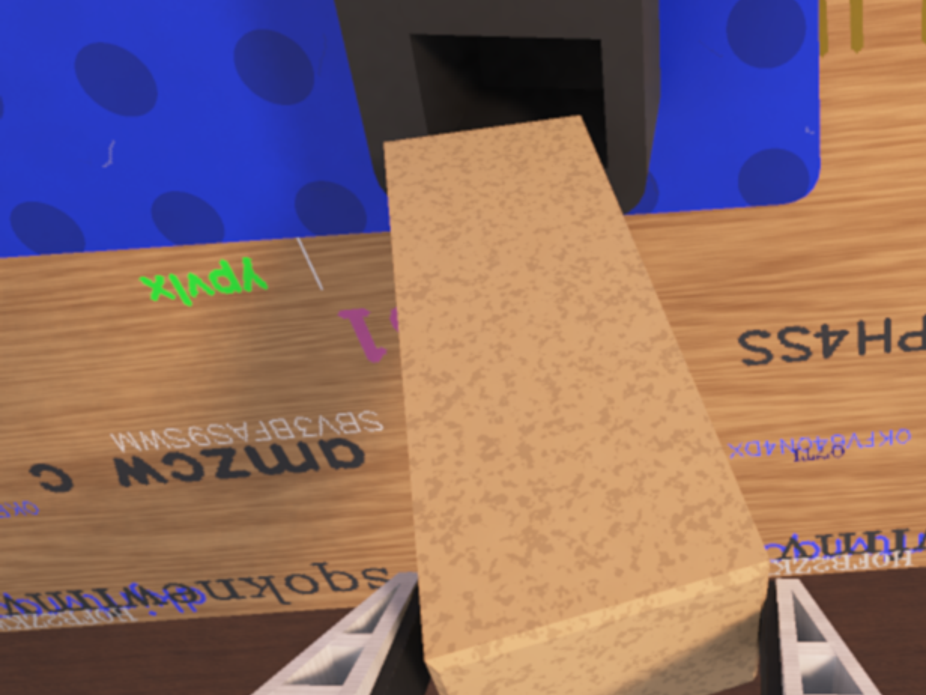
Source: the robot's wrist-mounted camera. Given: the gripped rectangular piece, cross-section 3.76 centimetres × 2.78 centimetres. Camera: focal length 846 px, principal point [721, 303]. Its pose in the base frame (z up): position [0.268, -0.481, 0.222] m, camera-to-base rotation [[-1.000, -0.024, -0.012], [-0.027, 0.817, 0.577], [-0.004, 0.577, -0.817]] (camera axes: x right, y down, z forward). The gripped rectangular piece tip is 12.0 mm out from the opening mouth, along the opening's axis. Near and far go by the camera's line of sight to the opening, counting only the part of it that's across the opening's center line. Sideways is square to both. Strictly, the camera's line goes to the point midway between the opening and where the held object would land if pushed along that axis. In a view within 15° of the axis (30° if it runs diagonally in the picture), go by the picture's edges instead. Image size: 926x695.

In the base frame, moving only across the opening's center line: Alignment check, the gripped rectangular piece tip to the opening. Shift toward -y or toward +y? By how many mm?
-y, 13 mm

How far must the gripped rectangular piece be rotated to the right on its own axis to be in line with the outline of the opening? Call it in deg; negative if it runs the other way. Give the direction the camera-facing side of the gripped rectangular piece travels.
1

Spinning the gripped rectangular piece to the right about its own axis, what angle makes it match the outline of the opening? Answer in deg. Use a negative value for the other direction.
1

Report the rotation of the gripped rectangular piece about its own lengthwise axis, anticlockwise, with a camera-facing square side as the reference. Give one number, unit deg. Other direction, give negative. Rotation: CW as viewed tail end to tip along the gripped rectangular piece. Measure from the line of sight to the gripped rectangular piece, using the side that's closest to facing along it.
-3

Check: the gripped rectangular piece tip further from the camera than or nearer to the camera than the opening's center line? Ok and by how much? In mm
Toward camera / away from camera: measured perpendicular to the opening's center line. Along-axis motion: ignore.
further, 13 mm

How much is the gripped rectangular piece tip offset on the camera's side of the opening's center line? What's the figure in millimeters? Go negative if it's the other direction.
-13

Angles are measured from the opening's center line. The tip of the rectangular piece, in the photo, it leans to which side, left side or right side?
left

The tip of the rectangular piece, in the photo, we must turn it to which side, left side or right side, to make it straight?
right

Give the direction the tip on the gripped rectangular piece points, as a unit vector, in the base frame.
[0.33, -0.10, -0.94]

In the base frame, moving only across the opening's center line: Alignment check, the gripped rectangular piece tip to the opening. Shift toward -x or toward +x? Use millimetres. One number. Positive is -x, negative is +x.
3

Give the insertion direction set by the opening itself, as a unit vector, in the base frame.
[0.00, 0.00, -1.00]
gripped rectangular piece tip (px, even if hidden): [494, 185]
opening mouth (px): [513, 104]
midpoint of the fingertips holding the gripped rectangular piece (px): [601, 607]
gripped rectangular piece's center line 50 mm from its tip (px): [534, 347]
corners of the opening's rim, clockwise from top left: [409, 33], [601, 39], [608, 168], [433, 164]
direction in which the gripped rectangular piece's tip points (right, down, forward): [-0.32, -0.63, 0.71]
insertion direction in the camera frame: [0.00, -0.58, 0.82]
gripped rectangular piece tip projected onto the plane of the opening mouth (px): [507, 160]
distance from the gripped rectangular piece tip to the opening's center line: 13 mm
